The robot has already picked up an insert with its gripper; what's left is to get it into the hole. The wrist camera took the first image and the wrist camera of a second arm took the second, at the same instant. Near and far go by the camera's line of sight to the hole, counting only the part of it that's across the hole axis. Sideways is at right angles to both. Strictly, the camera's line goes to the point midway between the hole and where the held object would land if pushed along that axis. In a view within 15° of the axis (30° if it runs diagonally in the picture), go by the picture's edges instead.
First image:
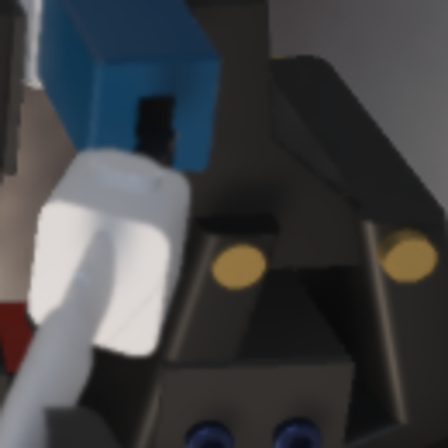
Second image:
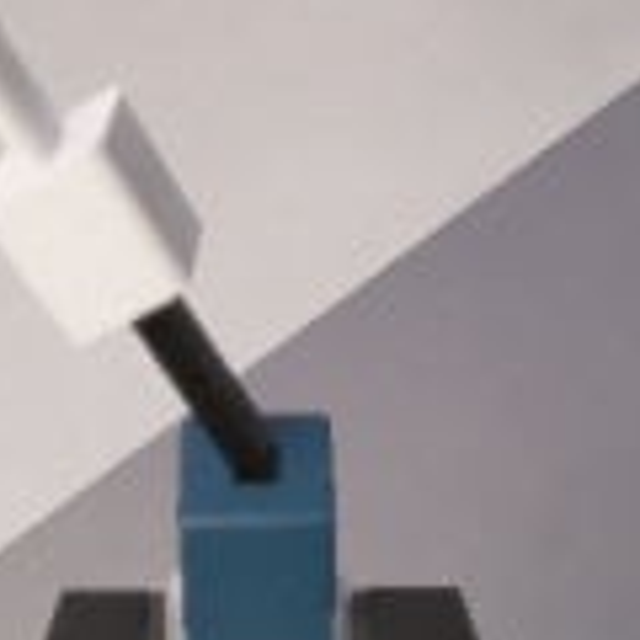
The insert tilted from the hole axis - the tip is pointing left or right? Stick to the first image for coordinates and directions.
right

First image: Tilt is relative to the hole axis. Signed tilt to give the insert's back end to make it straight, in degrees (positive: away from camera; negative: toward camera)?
+23°

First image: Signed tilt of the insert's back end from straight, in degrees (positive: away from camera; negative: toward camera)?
-23°

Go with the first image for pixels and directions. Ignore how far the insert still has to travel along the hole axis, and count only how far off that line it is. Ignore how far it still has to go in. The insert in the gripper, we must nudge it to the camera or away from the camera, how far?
To the camera, 1.0 mm.

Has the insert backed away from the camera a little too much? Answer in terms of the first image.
Yes
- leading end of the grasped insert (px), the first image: (158, 146)
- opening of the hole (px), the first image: (154, 117)
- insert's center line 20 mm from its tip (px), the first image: (107, 257)
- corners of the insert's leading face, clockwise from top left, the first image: (145, 121), (178, 129), (172, 172), (139, 164)
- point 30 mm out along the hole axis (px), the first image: (305, 369)
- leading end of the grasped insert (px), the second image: (251, 449)
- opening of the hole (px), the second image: (255, 462)
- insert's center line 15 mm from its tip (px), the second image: (124, 263)
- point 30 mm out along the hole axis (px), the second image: (249, 28)
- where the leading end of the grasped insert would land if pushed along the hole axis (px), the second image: (251, 475)
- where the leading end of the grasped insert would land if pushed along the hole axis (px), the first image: (149, 131)
